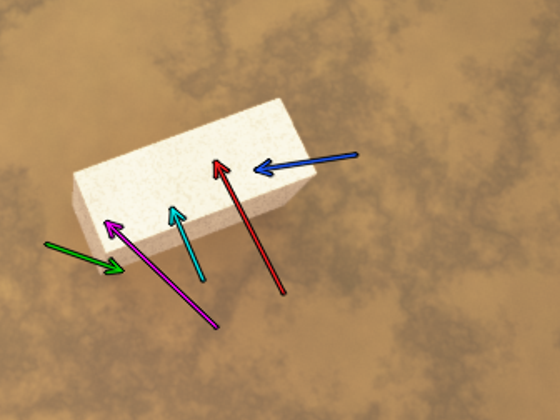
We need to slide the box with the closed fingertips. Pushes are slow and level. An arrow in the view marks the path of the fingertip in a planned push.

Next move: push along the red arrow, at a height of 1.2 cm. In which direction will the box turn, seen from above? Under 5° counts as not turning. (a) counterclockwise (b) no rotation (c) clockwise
a
